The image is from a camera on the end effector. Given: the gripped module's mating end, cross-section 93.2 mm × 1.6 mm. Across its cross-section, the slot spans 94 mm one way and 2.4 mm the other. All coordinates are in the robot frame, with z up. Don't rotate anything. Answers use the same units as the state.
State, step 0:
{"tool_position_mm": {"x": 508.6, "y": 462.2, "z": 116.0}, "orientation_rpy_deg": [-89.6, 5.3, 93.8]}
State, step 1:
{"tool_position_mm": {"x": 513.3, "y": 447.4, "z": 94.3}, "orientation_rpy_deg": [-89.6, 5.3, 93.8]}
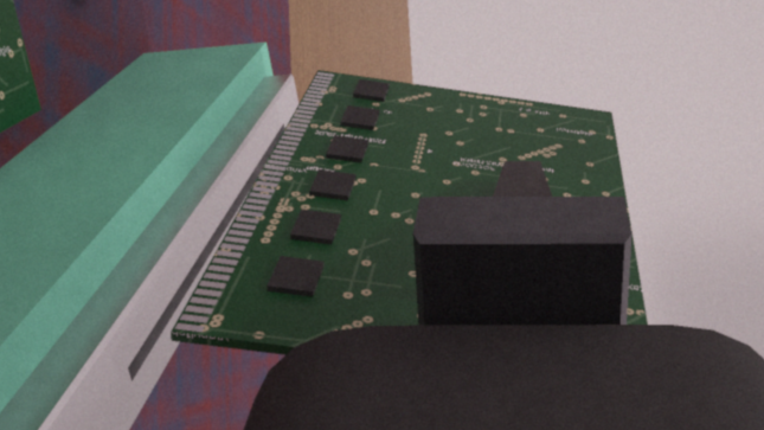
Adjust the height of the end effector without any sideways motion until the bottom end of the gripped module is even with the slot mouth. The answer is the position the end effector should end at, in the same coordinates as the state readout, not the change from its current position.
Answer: {"x": 513.3, "y": 447.4, "z": 84.3}
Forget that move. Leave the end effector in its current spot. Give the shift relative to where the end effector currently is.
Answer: {"x": 0.0, "y": 0.0, "z": 0.0}
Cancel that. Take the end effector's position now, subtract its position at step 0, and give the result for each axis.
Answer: {"x": 4.7, "y": -14.8, "z": -21.7}
